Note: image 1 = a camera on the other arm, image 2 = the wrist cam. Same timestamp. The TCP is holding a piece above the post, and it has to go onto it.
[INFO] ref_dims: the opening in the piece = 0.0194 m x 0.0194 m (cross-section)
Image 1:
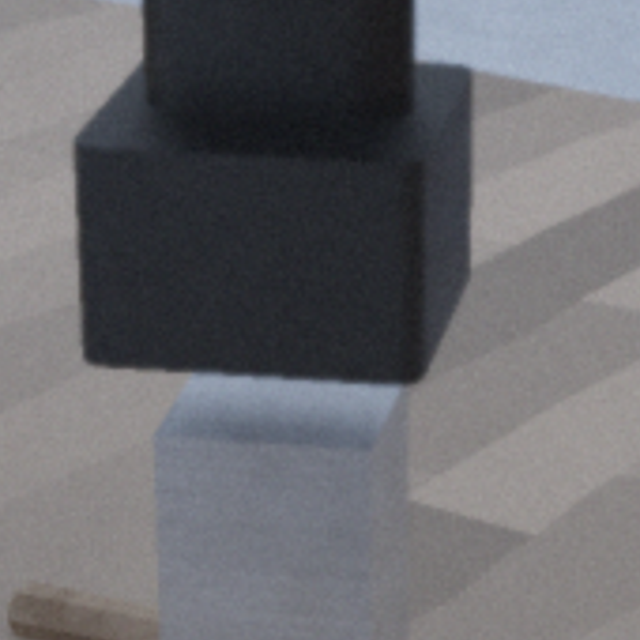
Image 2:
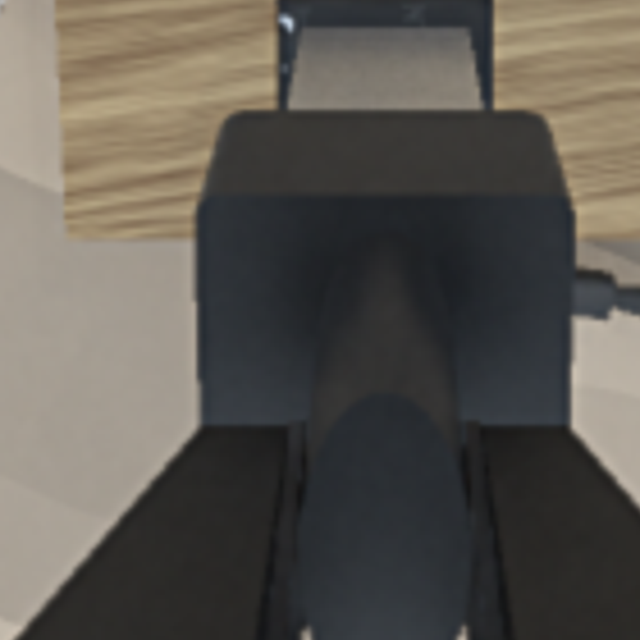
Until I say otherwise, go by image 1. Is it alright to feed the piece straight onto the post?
Yes. It's lined up and straight, so guide it straight on.
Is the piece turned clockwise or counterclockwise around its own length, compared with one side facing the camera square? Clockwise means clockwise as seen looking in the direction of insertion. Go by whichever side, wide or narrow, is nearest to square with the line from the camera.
Clockwise
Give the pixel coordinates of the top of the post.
(284, 402)
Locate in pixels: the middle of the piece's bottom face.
(282, 318)
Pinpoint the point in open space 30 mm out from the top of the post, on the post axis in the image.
(279, 56)
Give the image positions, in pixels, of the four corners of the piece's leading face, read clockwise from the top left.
(159, 254), (474, 272), (420, 389), (76, 367)
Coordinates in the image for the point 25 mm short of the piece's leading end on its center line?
(278, 25)
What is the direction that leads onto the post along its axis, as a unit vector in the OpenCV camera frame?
[0.00, 0.90, 0.44]
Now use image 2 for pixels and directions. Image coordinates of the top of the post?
(384, 228)
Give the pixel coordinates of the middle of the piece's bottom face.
(384, 264)
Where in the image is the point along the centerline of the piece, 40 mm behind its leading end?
(384, 539)
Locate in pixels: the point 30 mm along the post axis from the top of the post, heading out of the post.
(384, 395)
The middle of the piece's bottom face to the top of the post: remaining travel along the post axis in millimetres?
7.6 mm
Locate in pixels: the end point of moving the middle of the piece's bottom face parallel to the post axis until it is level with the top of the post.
(384, 228)
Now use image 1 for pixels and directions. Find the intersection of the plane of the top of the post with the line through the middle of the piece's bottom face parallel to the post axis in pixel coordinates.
(284, 402)
